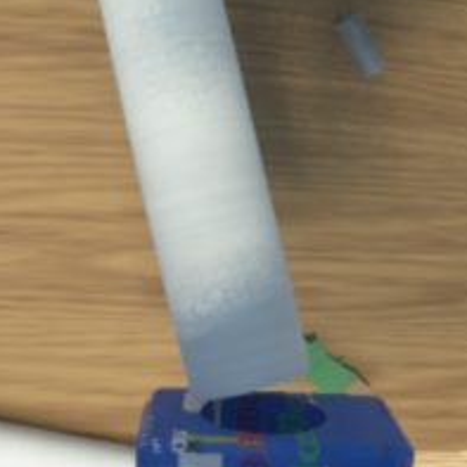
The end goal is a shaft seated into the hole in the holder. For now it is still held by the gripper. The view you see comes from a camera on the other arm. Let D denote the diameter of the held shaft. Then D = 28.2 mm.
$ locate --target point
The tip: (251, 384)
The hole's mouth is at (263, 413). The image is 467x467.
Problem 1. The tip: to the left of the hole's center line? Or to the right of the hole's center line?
left
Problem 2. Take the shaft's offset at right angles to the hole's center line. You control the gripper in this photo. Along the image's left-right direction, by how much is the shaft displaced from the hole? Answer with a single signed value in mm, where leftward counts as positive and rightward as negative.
+3.1 mm
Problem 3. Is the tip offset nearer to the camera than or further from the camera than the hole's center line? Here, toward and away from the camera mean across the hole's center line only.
further
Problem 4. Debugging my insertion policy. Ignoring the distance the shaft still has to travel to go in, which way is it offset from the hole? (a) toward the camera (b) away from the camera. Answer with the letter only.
b
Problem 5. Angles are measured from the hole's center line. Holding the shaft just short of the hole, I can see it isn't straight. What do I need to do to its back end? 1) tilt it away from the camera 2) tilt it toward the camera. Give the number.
2
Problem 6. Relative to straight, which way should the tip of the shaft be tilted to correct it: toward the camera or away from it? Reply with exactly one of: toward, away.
away
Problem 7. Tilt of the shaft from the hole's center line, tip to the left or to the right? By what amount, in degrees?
17° right
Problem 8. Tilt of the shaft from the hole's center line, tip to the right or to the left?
right
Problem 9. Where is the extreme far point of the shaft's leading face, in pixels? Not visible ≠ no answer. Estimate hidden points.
(254, 376)
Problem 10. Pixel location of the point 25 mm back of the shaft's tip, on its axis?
(225, 277)
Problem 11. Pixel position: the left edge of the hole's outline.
(200, 409)
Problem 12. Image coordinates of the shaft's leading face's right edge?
(311, 370)
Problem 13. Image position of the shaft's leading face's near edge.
(247, 392)
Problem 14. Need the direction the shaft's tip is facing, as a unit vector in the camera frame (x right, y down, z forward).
[0.23, 0.97, 0.11]
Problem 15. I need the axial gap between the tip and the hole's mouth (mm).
4.8
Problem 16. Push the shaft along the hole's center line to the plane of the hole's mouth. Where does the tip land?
(250, 404)
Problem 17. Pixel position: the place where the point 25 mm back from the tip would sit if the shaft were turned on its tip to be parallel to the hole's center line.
(257, 276)
